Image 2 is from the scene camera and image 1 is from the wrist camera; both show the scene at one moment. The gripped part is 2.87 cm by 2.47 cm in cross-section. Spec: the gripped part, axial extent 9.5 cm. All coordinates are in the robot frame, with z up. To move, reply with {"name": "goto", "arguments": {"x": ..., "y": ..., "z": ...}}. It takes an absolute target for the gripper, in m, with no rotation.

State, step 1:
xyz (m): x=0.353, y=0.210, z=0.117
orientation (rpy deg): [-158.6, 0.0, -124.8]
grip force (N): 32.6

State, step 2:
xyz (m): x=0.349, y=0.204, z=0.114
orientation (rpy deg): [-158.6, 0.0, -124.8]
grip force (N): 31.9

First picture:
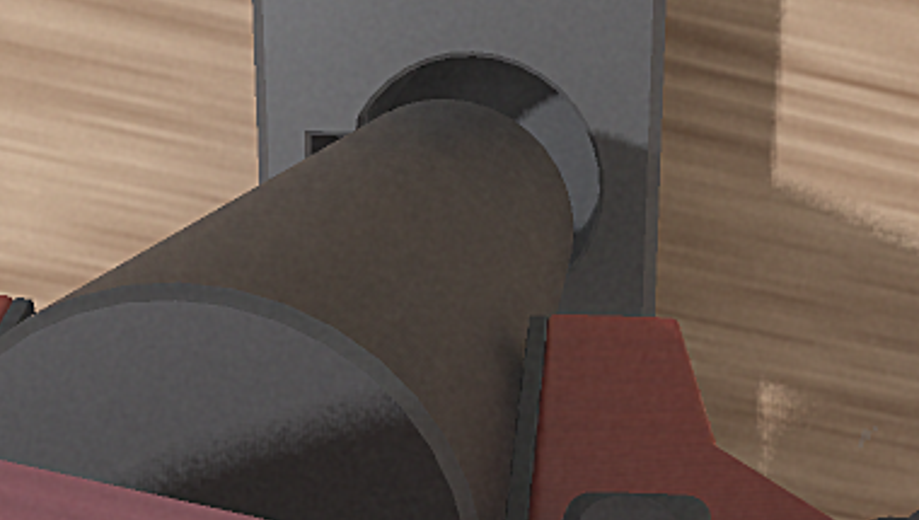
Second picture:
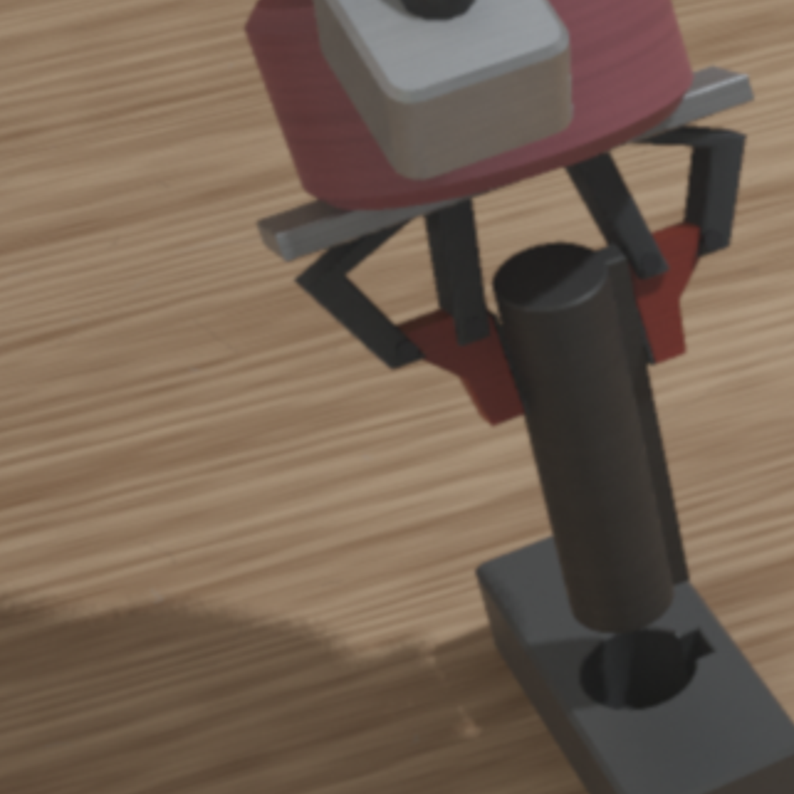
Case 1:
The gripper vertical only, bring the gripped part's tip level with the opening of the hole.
{"name": "goto", "arguments": {"x": 0.349, "y": 0.204, "z": 0.092}}

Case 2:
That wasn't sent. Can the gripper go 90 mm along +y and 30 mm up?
{"name": "goto", "arguments": {"x": 0.349, "y": 0.294, "z": 0.144}}
